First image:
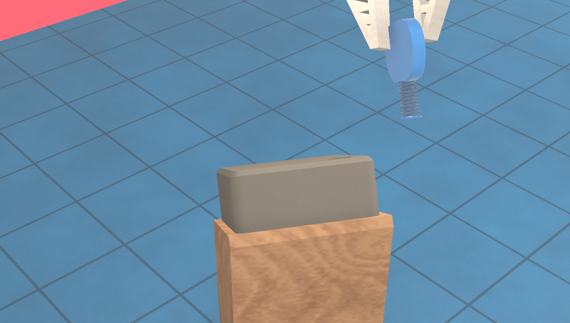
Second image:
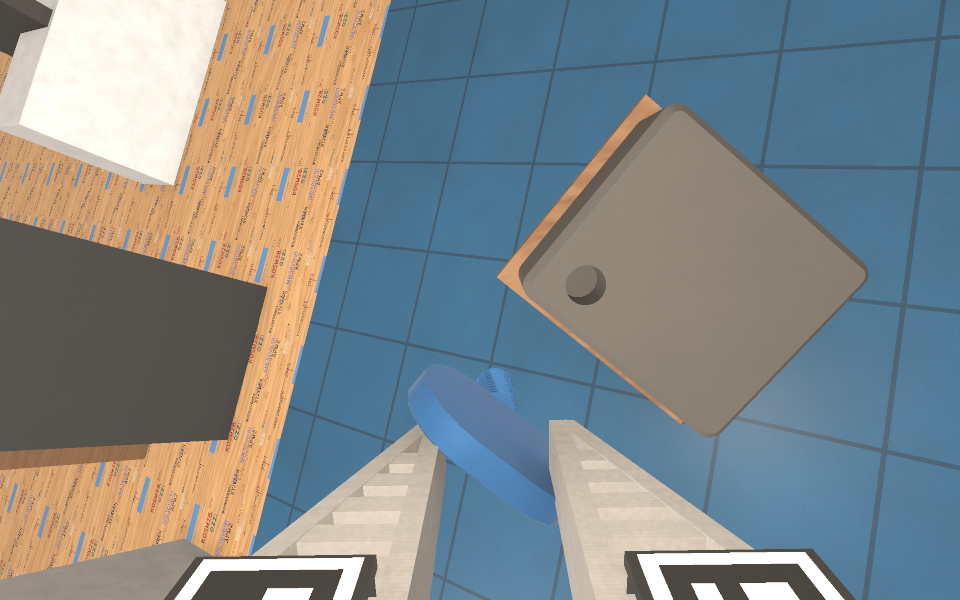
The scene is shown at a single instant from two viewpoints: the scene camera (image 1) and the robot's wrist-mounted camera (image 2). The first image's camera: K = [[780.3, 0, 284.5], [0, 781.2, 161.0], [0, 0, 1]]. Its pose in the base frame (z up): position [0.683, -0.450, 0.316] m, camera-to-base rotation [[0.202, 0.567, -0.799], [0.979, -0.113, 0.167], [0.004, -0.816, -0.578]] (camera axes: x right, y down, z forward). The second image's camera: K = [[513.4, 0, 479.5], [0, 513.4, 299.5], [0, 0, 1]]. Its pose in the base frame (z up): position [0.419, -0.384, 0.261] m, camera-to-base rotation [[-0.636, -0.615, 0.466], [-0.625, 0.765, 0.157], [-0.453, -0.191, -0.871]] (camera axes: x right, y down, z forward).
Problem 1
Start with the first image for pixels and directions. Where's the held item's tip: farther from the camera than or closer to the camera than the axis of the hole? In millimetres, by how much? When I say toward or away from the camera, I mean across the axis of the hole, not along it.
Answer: farther, 4.1 mm
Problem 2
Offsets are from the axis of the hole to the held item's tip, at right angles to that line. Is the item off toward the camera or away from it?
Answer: away
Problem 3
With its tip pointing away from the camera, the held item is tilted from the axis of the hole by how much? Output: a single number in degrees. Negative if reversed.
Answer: 0
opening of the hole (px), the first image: x=339, y=158
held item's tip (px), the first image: x=411, y=118
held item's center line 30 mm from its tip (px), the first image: x=403, y=36
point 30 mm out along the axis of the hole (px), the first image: x=331, y=76
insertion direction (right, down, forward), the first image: [0.11, 0.99, 0.03]
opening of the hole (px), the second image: x=585, y=285
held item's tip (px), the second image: x=494, y=385
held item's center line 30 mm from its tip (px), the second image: x=496, y=456
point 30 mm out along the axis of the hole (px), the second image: x=619, y=314
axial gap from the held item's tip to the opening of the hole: 11.6 mm
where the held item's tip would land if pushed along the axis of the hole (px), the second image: x=494, y=367
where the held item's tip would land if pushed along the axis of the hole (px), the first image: x=414, y=149
